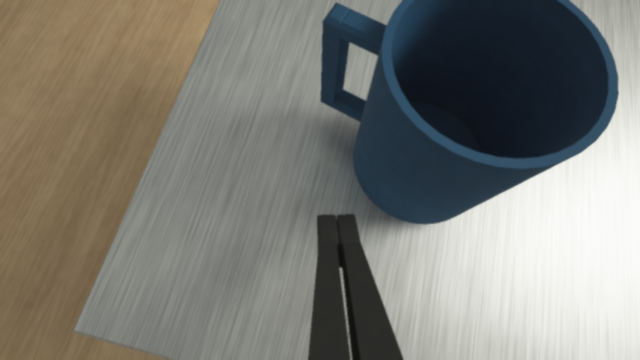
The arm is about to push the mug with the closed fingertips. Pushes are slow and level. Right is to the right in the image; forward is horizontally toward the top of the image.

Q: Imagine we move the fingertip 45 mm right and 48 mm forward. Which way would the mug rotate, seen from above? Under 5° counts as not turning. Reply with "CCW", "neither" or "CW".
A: neither
